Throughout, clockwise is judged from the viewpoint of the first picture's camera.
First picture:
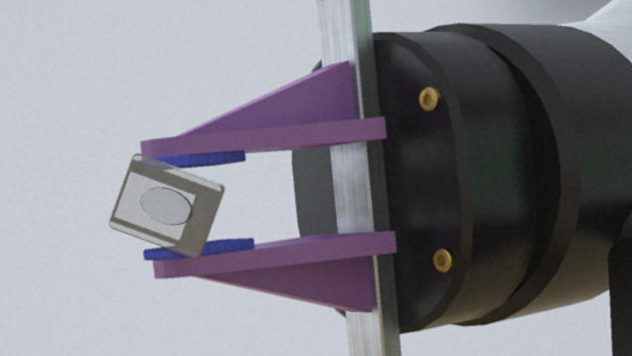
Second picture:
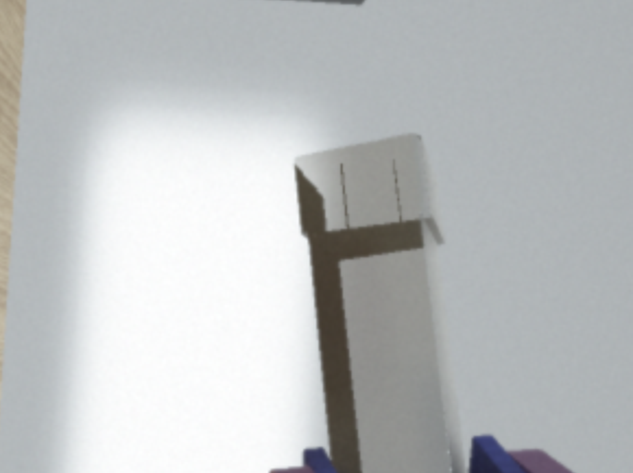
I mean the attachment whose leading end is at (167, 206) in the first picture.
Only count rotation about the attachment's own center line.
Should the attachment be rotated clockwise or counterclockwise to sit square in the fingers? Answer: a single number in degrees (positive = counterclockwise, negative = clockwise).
+26
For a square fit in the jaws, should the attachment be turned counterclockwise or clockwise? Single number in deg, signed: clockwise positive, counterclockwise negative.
-26
